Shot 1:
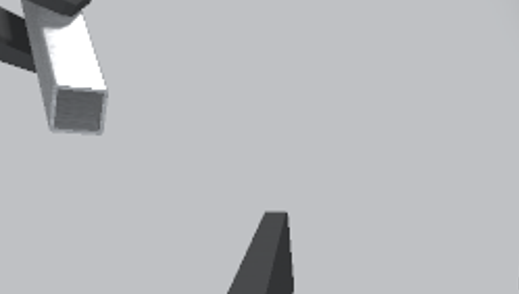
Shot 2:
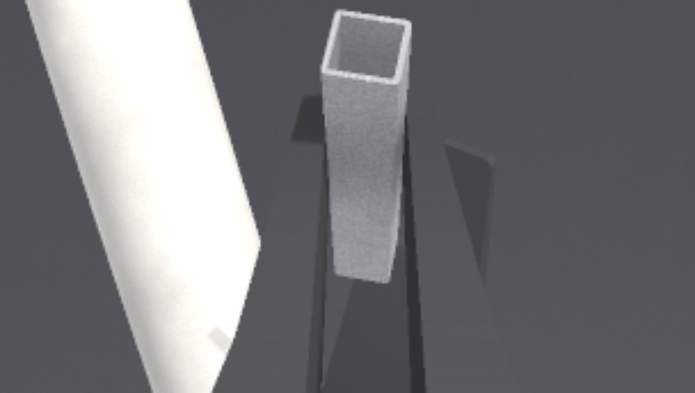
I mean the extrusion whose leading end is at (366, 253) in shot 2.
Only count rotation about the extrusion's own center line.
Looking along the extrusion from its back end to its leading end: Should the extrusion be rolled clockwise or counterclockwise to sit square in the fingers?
counterclockwise

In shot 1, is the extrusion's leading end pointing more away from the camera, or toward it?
toward
